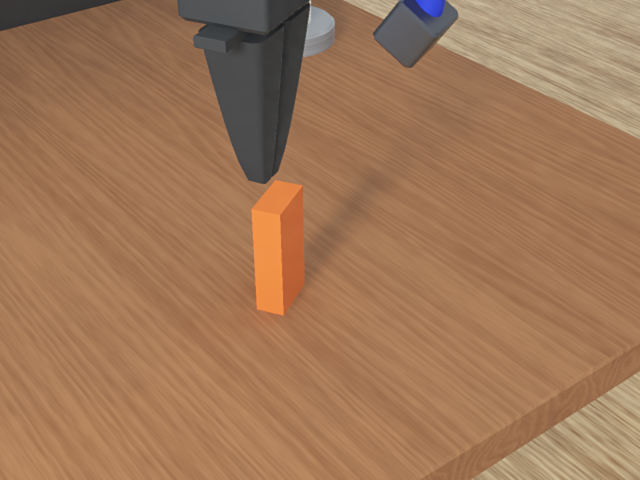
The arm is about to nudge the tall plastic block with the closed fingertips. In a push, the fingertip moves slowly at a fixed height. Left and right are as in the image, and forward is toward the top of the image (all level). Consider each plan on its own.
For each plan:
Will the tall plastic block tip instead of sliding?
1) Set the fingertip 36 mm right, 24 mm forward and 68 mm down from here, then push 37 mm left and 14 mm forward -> Yes
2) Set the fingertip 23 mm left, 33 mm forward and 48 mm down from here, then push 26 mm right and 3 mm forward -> Yes
